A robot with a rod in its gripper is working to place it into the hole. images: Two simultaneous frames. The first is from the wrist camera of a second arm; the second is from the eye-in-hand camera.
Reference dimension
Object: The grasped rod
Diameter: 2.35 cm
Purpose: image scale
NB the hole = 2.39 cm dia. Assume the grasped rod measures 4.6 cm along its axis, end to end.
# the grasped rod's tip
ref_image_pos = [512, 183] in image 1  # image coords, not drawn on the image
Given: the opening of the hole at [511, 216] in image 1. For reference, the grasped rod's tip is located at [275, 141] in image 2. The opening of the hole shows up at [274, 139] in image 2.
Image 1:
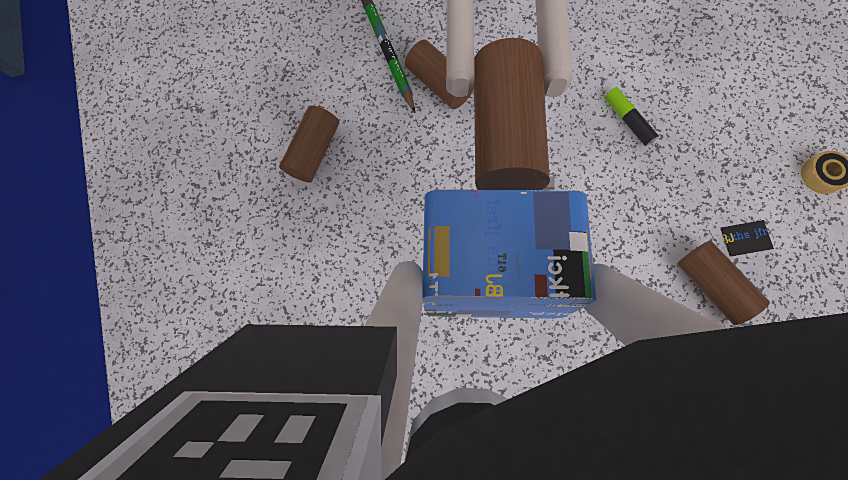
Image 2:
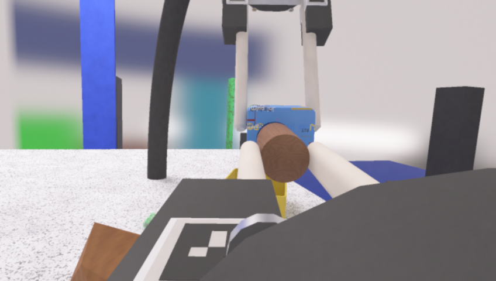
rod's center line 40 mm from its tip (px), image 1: [508, 76]
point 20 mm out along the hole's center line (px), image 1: [509, 158]
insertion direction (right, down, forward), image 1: [-0.02, 0.96, -0.29]
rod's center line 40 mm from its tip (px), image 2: [283, 155]
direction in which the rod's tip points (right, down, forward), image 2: [0.00, -0.18, 0.98]
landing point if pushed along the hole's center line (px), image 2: [273, 138]
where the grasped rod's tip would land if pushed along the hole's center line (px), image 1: [513, 215]

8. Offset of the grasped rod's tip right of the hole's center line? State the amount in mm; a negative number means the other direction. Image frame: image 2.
-0.4

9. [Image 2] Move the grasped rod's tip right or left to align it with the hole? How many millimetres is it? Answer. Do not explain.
right, 0.4 mm

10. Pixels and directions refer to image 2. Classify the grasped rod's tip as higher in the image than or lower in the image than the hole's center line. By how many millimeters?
higher, 0.5 mm
